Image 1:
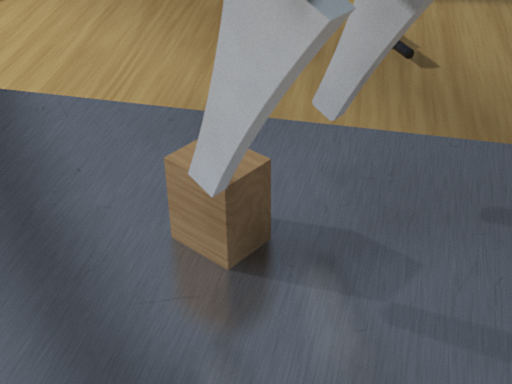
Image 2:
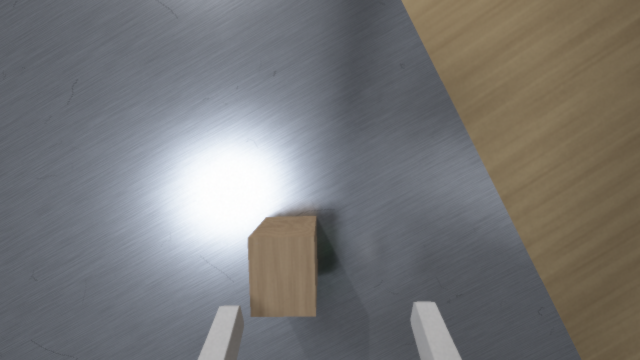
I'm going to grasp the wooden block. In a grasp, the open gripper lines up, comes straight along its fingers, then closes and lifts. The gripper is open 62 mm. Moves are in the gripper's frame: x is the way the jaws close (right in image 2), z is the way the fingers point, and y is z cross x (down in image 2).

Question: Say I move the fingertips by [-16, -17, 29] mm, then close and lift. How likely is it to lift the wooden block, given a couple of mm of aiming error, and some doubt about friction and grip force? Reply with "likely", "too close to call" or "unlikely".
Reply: likely
